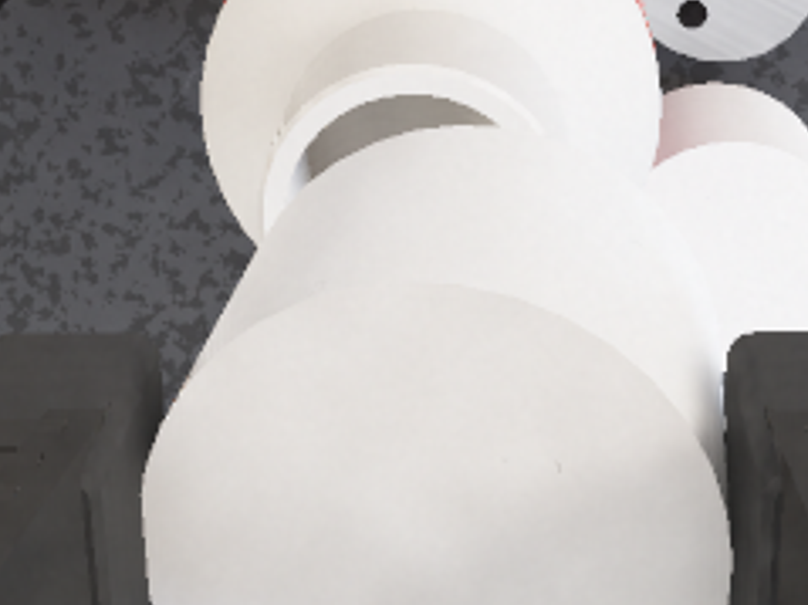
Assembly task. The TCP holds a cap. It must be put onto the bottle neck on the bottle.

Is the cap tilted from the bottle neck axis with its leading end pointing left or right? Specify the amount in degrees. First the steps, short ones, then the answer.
Leading end at (475, 353)
20 mm back along its center line: (440, 506)
If it were straight, that would be at (468, 506)
The difference has a component of 27.4 px left
At about 18.39 px/mm, that's 27.4 / 18.39 = 1.5 mm
Its rear end leans asin(1.5 / 20) = 4° that way, so its leading end points right
=> Right, 4 degrees
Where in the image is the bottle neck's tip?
(414, 218)
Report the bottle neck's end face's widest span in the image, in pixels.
303 px
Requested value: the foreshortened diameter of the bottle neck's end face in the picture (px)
281 px
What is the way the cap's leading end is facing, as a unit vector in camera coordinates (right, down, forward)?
[0.14, -0.34, 0.93]
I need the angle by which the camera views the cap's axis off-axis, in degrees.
25 degrees
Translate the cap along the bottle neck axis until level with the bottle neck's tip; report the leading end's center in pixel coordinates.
(482, 221)
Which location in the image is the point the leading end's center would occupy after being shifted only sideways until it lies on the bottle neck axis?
(395, 349)
